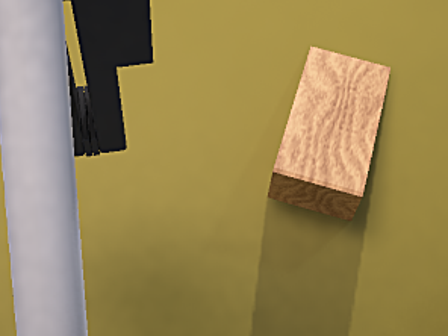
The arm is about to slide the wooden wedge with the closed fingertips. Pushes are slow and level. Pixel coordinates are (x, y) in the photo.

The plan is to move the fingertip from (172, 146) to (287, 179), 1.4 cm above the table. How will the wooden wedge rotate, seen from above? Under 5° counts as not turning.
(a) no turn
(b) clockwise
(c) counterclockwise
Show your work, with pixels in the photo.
In the photo, it goes mostly right.
The center of mass is at (327, 143).
The push's line passes below the center of mass.
Pushing right, below the center of mass, turns it counterclockwise.
Answer: c
